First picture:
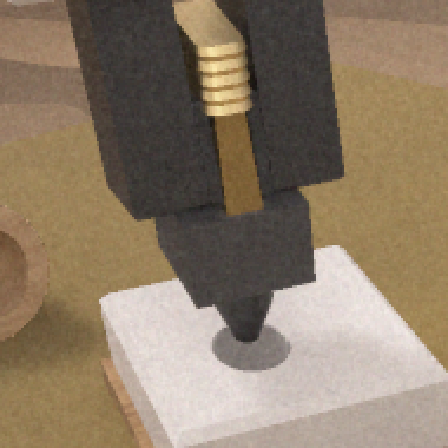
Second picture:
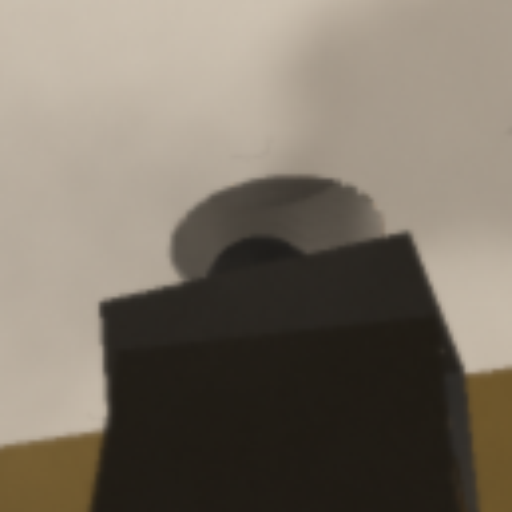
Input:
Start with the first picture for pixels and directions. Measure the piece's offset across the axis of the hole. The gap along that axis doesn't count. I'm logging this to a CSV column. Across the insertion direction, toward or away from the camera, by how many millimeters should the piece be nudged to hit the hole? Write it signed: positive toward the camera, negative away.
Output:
2.1
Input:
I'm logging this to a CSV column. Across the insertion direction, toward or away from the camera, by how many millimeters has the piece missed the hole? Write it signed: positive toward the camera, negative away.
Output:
-2.1
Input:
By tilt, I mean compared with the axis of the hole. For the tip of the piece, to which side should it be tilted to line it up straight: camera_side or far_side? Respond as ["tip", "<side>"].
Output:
["tip", "camera_side"]
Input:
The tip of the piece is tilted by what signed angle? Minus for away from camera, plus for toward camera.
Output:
-4.8°
